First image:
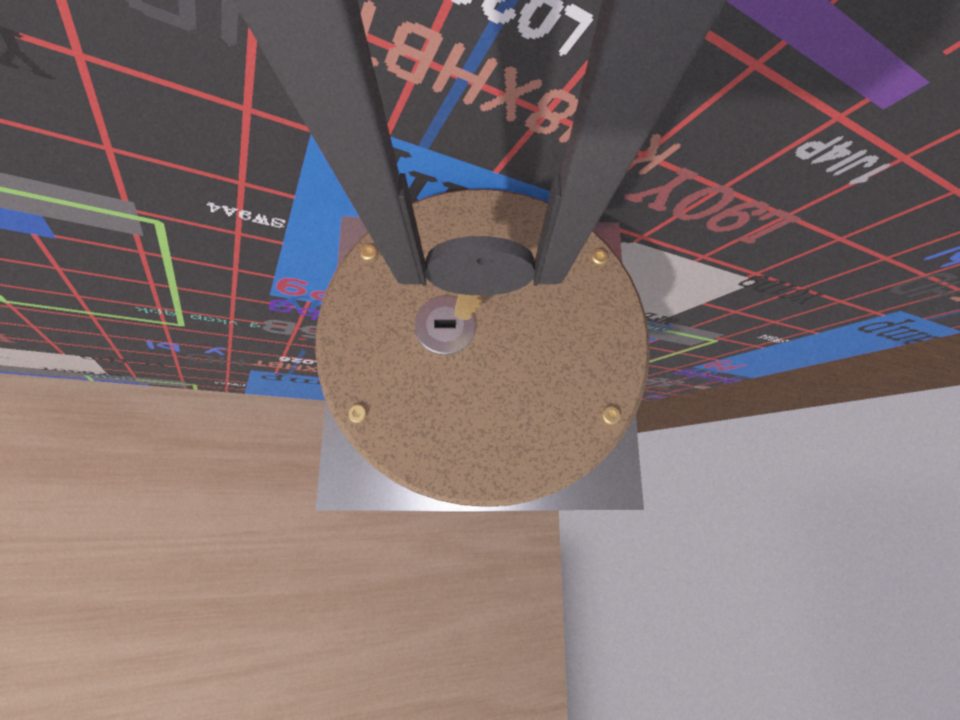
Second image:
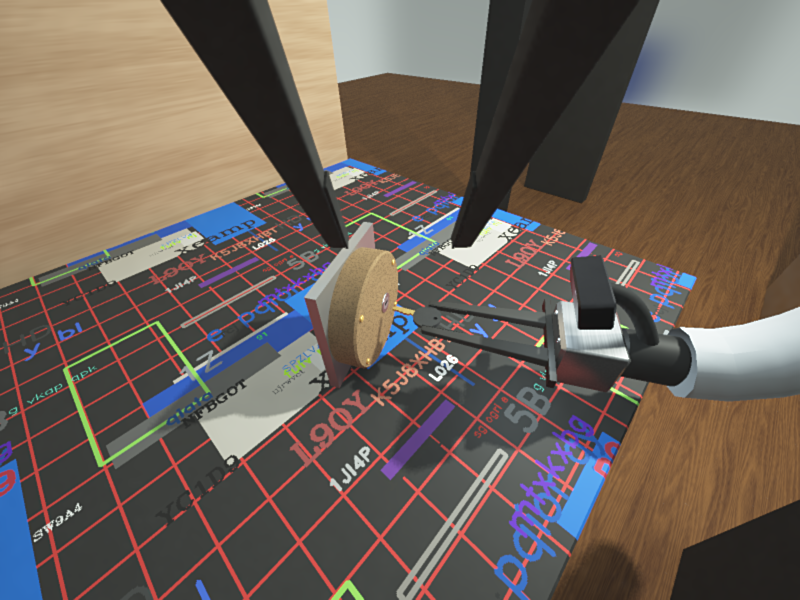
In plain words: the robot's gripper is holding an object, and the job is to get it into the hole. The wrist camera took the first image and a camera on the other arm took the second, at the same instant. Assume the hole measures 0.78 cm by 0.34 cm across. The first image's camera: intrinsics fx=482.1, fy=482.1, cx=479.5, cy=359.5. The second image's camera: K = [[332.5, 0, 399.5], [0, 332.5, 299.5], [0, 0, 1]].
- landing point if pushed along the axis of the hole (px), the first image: (464, 325)
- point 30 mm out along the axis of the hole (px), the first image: (442, 288)
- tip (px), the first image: (464, 316)
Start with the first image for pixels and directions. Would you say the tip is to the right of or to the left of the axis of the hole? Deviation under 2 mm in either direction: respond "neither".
right
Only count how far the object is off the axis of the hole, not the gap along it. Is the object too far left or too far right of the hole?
right
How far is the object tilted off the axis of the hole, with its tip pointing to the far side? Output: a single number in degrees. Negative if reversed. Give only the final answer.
2
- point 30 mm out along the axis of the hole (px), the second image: (413, 308)
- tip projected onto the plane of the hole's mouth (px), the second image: (383, 306)
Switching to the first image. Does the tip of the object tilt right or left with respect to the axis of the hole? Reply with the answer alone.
left
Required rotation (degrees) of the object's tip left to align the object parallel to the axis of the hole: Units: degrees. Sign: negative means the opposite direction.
-6
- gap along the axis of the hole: 9.6 mm
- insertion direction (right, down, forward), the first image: [-0.04, 0.27, 0.96]
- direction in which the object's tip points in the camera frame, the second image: [-0.92, -0.23, 0.33]
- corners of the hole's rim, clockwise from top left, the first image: (434, 319), (456, 319), (456, 328), (433, 328)
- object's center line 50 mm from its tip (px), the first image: (487, 244)
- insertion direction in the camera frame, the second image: [-0.95, -0.19, 0.24]
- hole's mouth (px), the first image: (445, 324)
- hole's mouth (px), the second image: (386, 302)
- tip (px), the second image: (392, 308)
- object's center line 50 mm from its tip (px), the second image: (440, 320)
